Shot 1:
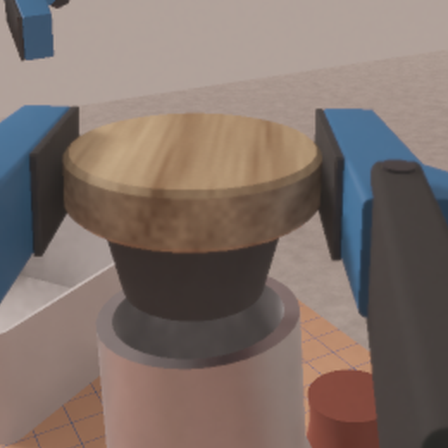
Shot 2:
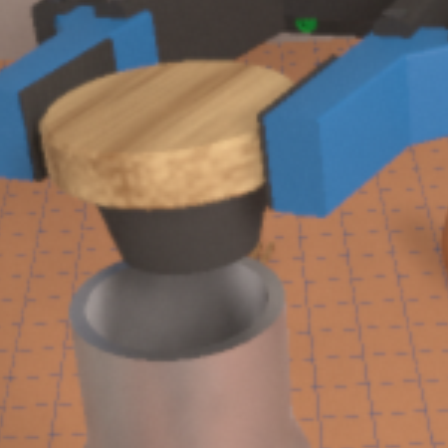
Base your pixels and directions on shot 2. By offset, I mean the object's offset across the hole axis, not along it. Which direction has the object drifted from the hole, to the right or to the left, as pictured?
It has drifted to the right.
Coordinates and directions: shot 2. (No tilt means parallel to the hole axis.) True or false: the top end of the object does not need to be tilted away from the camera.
True
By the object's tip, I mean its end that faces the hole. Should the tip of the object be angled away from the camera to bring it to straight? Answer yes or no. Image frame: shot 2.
yes
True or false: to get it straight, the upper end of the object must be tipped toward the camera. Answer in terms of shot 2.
True
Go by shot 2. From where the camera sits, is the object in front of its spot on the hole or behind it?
behind
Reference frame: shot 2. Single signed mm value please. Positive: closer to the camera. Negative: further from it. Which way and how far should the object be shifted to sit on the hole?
5.4
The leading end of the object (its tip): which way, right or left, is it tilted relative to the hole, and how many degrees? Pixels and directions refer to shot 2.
Right, 2°
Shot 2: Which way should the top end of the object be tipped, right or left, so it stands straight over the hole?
It should be tipped right.
